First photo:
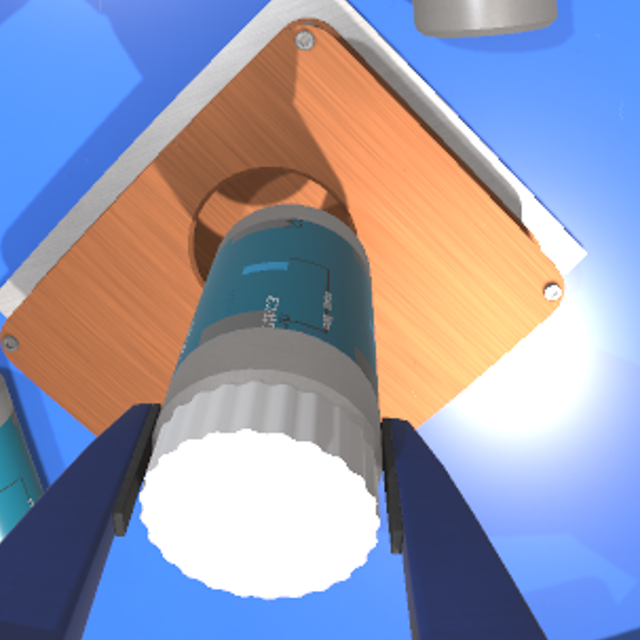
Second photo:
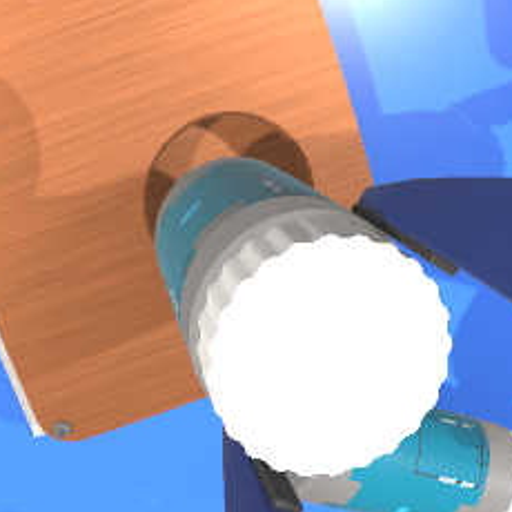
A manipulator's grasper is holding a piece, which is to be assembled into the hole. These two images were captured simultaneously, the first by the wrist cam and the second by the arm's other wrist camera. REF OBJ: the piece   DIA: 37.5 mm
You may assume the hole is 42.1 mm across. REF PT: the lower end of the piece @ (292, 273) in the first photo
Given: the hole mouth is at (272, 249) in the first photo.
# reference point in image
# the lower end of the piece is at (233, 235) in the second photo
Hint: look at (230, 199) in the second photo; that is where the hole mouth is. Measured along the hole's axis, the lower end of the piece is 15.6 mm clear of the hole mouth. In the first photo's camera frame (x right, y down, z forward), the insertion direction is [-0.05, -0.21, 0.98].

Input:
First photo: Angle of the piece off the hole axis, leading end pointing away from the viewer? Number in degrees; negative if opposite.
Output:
-4
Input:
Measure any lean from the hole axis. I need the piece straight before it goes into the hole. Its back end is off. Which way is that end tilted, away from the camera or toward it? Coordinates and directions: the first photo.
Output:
Away from the camera.
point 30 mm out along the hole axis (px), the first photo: (263, 297)
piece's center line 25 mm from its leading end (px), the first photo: (285, 325)
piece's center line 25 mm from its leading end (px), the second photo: (253, 260)
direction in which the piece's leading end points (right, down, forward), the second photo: [0.05, -0.22, 0.97]
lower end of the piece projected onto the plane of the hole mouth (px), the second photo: (219, 220)
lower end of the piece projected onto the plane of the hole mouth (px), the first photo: (295, 250)
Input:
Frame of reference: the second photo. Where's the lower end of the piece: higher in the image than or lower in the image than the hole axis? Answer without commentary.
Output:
lower
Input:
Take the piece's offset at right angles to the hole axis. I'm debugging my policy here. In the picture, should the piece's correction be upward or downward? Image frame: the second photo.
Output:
Upward
